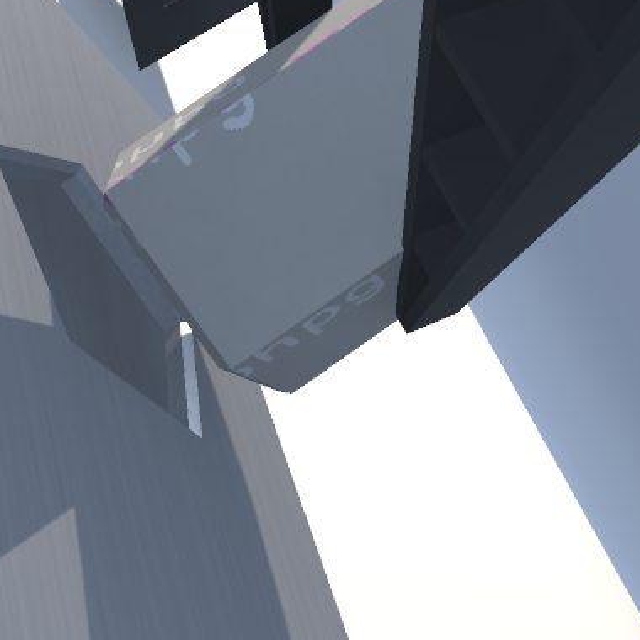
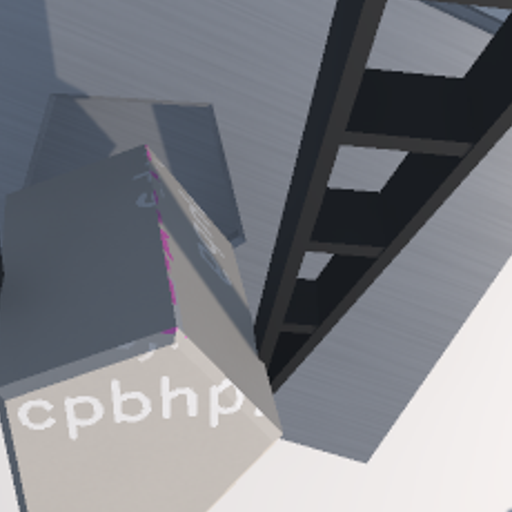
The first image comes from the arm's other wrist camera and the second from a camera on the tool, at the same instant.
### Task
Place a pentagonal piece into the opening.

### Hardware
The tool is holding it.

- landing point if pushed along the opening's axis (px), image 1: (142, 308)
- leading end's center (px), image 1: (188, 281)
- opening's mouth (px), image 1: (112, 280)
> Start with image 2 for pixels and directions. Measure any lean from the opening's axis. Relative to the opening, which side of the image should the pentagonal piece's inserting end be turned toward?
Right
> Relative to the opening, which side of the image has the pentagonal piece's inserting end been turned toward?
Left
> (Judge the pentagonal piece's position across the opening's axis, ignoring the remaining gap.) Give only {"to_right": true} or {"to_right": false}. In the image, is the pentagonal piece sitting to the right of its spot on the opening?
{"to_right": false}
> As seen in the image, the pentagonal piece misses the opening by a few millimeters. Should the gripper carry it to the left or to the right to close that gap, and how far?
To the right, 2 mm
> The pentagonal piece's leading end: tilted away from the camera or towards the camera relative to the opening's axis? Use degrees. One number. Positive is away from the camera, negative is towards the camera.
-1
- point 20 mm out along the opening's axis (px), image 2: (125, 264)
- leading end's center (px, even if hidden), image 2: (113, 248)
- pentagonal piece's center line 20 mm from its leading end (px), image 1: (329, 184)
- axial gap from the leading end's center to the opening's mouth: 6 mm
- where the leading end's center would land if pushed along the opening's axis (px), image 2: (115, 229)
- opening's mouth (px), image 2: (130, 200)
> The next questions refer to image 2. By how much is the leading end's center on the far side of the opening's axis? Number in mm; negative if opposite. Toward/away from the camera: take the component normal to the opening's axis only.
6
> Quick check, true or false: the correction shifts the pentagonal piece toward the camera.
True
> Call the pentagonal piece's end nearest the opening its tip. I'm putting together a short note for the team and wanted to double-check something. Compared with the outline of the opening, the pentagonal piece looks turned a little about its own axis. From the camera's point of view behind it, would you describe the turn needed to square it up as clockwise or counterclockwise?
Clockwise
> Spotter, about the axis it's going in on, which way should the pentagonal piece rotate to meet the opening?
Clockwise
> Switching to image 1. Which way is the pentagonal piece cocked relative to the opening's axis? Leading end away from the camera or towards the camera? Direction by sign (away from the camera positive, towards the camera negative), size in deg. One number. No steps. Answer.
-4
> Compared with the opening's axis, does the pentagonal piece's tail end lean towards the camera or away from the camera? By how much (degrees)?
4° away
